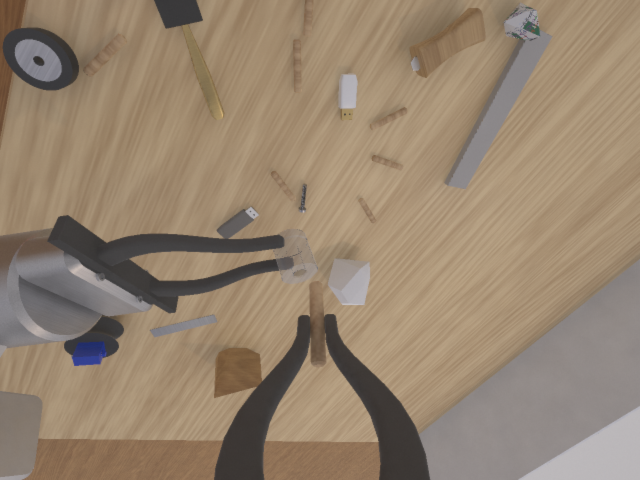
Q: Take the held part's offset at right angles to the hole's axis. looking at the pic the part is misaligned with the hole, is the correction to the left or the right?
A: to the left
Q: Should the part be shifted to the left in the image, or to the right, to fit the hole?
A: It should be shifted to the left.
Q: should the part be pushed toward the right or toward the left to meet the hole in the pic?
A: toward the left
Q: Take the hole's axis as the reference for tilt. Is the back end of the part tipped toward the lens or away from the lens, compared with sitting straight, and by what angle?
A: Toward the lens, 3°
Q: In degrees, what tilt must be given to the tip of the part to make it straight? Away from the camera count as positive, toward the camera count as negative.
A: -3°
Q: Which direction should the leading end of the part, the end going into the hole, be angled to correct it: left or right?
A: left
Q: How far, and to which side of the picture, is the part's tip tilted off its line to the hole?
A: 16° to the right
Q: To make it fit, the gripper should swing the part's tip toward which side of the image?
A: Left
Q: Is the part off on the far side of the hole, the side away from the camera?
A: No
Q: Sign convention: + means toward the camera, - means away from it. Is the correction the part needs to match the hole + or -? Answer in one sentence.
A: The correction is -.
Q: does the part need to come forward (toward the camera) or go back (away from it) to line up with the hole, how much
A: back, 5 mm
